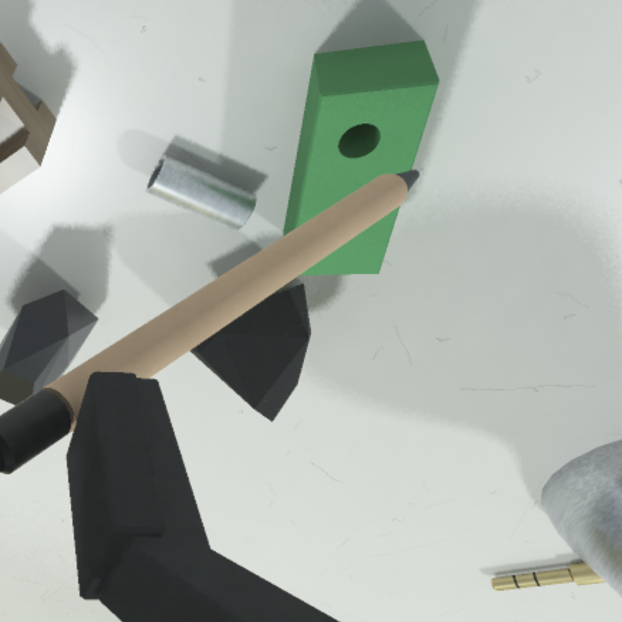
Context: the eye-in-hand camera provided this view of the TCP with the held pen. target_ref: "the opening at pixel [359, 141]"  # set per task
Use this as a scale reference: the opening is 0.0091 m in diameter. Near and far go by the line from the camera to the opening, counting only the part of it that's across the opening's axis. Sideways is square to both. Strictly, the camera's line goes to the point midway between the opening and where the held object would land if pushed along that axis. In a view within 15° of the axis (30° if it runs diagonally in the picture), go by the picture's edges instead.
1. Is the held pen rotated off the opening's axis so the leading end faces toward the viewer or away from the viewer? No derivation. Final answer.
Away

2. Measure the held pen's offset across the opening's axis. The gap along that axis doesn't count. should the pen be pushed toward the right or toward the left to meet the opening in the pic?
toward the left

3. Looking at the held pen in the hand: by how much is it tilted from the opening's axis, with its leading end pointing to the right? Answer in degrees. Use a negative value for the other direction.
25.3

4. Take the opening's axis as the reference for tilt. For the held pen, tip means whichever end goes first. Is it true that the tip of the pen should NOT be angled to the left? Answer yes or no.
no

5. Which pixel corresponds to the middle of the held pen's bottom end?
(421,169)

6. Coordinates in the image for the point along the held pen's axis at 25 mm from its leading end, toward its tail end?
(368,204)

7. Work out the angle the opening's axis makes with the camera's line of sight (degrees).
30.0

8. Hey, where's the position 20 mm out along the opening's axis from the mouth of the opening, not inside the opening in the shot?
(367,184)

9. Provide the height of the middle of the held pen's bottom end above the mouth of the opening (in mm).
18.6

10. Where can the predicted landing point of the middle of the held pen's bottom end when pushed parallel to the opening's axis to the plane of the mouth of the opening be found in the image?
(410,129)

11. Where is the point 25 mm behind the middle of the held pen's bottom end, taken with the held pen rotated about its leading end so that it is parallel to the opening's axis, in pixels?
(440,233)

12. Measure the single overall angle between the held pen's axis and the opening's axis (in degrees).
35.0
